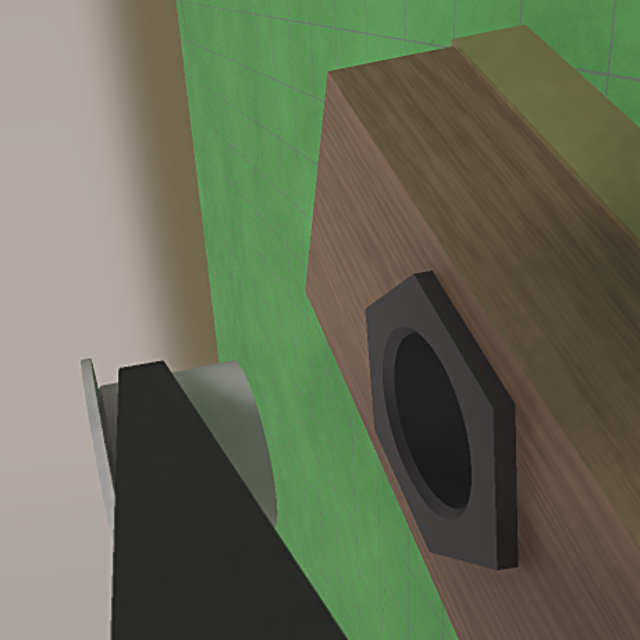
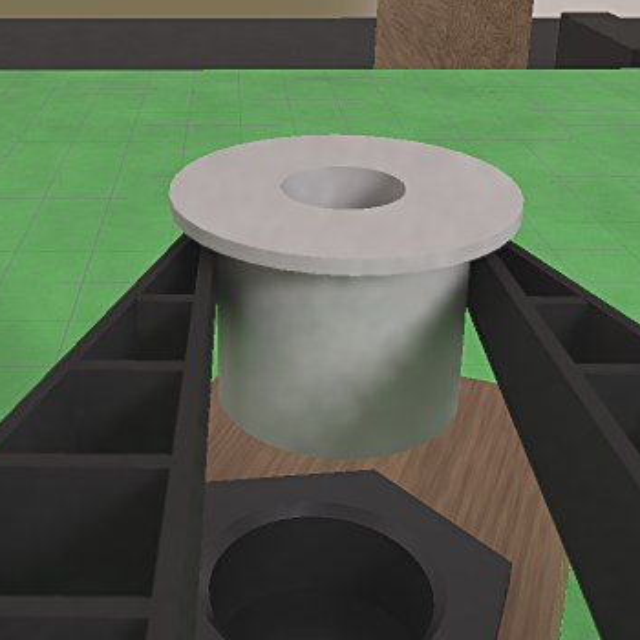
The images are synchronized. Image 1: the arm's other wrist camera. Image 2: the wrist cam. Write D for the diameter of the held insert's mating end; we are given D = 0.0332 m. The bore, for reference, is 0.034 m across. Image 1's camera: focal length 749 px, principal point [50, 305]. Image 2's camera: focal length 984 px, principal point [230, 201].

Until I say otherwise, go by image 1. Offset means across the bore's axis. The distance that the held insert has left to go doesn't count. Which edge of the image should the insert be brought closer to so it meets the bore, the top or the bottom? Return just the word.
bottom

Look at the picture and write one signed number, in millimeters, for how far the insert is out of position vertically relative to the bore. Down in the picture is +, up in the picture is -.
-1.1 mm

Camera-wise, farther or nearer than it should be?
Nearer

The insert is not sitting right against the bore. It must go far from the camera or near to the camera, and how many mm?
Far from the camera, by 0.6 mm.
